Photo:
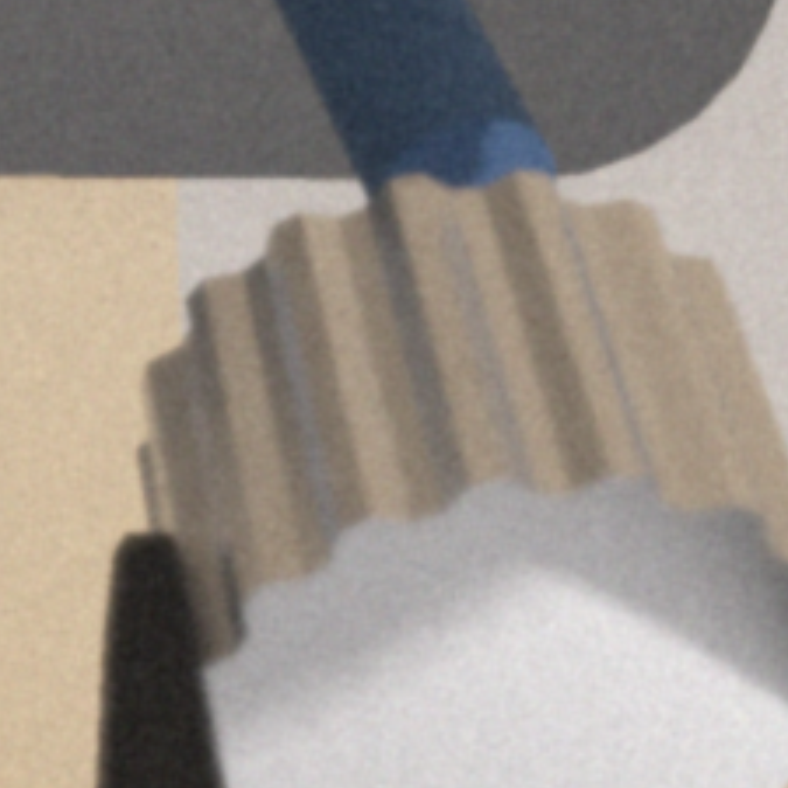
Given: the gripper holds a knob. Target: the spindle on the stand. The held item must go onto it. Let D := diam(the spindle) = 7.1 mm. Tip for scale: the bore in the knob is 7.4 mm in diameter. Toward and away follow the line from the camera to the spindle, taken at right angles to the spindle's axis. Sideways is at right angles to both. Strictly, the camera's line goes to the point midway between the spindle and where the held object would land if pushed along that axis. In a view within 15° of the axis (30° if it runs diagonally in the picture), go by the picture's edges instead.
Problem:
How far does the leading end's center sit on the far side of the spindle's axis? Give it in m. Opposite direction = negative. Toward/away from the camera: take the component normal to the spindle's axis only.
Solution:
-0.0029
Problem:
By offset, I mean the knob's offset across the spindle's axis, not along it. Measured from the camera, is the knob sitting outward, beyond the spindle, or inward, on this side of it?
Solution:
Inward
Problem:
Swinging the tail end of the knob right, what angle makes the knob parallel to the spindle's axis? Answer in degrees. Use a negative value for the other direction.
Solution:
7
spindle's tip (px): [466, 192]
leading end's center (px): [437, 405]
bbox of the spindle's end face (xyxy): [377, 118, 554, 262]
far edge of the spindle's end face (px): [494, 252]
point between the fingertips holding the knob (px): [486, 565]
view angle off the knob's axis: 44°
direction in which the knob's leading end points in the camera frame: [0.02, -0.65, 0.76]
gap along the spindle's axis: 0.0132 m
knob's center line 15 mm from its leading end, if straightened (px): [570, 698]
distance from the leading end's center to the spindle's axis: 0.0052 m
